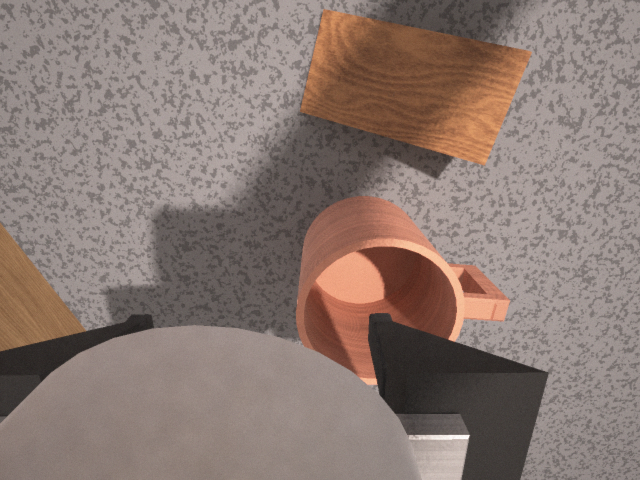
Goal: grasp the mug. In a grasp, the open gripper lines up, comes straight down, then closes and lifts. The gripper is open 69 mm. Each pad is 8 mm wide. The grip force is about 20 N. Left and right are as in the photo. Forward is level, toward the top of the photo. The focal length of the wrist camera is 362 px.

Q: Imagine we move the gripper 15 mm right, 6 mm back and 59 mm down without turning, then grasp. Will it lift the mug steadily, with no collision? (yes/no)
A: yes
